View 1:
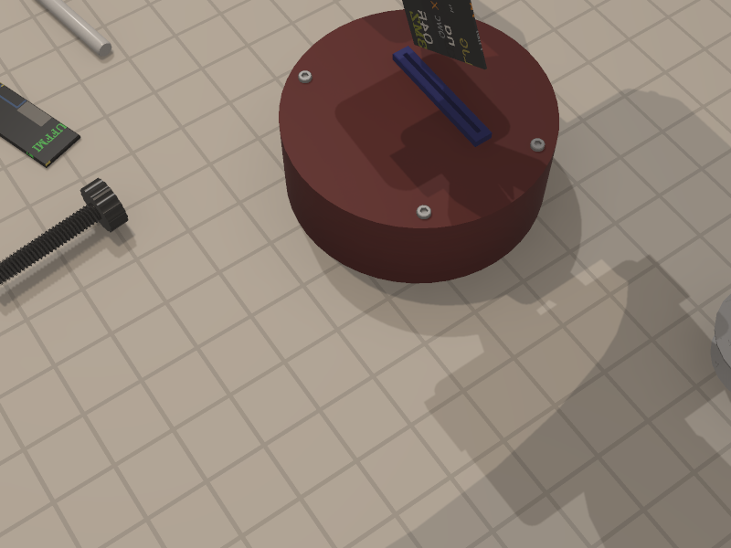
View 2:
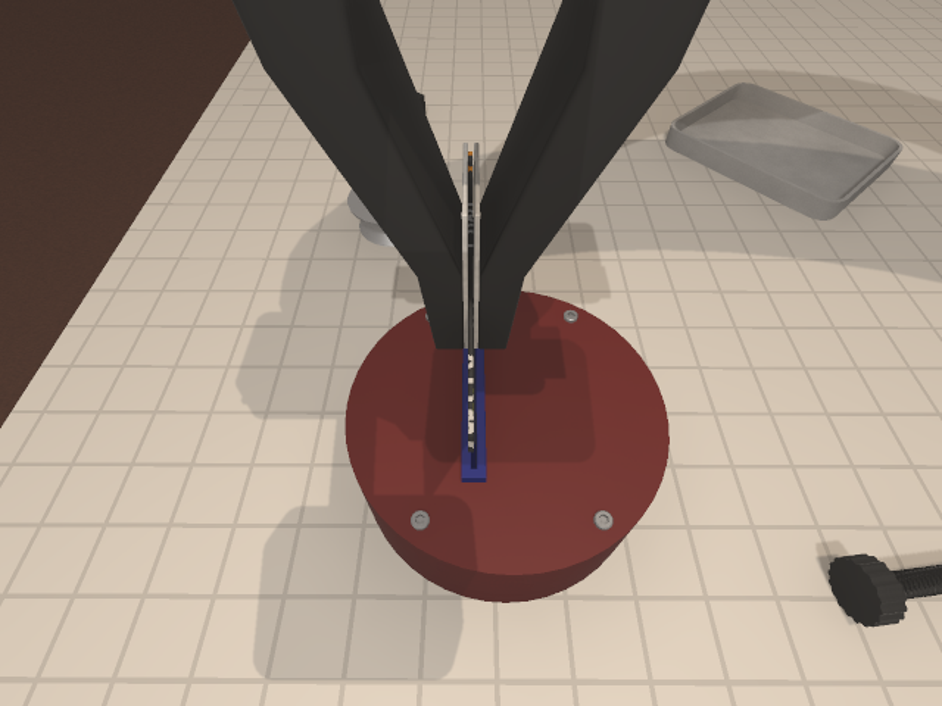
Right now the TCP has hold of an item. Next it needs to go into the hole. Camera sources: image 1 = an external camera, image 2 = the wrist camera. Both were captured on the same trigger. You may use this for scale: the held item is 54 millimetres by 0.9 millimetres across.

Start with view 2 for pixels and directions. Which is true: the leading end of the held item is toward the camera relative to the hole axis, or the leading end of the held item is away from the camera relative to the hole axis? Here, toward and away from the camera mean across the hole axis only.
Away

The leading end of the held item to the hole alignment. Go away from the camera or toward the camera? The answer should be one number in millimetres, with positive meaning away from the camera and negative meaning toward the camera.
-3.0

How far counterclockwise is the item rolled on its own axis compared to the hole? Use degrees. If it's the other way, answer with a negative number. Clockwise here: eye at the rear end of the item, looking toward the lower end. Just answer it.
0

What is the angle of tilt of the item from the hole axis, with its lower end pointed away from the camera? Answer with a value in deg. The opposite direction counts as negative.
29

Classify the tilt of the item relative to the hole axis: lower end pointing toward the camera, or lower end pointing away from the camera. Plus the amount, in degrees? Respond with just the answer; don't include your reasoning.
Away, 29°

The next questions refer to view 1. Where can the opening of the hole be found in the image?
(441, 91)

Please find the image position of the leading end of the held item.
(449, 56)

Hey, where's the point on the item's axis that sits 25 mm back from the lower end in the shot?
(434, 1)

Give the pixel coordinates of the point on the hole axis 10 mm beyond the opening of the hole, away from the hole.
(442, 76)

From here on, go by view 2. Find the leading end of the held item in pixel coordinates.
(473, 355)

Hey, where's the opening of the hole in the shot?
(473, 400)

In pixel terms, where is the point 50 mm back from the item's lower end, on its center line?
(472, 330)

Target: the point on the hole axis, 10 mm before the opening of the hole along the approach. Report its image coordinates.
(473, 386)

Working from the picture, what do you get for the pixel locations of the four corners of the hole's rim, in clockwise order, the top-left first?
(470, 344), (476, 344), (476, 467), (470, 467)

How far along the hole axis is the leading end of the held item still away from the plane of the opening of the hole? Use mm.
25.4 mm

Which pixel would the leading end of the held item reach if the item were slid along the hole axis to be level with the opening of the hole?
(473, 394)

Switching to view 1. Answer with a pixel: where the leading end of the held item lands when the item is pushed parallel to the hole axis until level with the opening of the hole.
(445, 95)

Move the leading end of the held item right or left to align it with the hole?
Left
